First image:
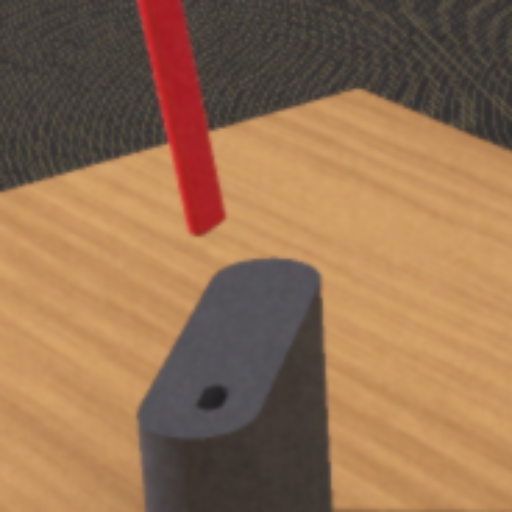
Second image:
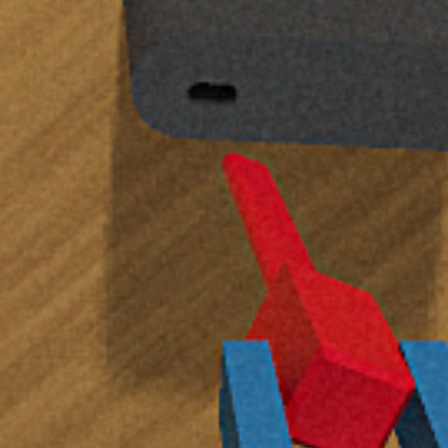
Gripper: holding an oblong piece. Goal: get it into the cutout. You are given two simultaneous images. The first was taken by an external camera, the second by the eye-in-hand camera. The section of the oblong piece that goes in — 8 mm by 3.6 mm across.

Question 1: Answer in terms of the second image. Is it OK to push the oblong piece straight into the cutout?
Not yet. Swing the oblong piece's rear end 2.7° left and 7.4° away from the camera, pivoting on its tip. Twist it 20.1° counterclockwise, as seen from its rear end. Move the oblong piece 2.4 mm left and 1.2 mm toward the camera. Then slide it straight in.
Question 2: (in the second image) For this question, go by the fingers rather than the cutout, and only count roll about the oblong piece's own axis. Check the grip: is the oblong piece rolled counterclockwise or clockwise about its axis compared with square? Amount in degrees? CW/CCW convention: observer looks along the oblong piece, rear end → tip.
23.1° clockwise
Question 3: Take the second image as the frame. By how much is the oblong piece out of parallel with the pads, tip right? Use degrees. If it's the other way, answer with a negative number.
-0.7
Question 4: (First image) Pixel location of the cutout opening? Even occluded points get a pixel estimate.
(213, 397)
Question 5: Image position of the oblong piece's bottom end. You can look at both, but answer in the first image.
(208, 227)
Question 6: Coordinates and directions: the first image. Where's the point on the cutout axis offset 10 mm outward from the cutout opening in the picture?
(209, 341)
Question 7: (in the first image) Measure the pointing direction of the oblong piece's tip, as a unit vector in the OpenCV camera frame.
[0.15, 0.90, 0.41]
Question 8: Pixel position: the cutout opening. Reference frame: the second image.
(212, 95)
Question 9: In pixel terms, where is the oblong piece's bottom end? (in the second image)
(244, 168)
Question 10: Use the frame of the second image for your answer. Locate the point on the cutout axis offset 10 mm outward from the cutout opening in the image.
(217, 117)
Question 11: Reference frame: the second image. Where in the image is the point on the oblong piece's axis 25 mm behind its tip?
(267, 221)
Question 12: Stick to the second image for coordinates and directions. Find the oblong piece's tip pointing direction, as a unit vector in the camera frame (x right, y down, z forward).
[-0.01, -0.30, 0.95]
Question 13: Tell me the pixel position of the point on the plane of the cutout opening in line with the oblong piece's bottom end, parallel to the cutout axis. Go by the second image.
(227, 98)
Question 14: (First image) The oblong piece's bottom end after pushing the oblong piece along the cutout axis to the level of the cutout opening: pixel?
(219, 390)
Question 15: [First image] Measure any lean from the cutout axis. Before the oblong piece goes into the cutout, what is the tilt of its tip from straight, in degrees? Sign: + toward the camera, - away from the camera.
+2.4°
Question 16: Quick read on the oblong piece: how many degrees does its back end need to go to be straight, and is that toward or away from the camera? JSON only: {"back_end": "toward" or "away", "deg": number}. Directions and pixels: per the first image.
{"back_end": "toward", "deg": 2.4}
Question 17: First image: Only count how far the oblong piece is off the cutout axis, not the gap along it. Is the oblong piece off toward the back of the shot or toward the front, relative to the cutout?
Toward the back
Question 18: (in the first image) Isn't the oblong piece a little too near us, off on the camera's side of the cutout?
No
